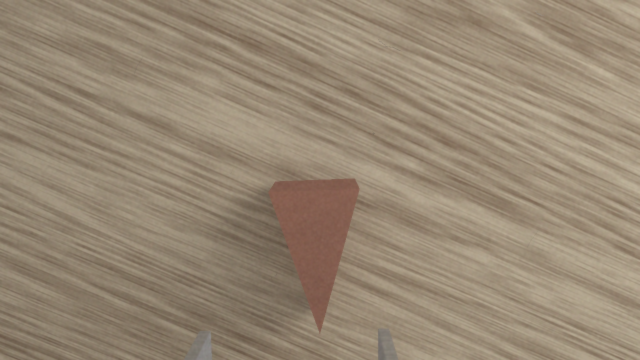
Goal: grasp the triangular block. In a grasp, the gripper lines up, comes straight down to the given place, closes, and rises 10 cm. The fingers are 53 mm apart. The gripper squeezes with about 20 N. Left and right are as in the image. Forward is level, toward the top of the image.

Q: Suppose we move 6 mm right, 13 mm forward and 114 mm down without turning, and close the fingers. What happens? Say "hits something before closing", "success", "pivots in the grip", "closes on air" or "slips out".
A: success
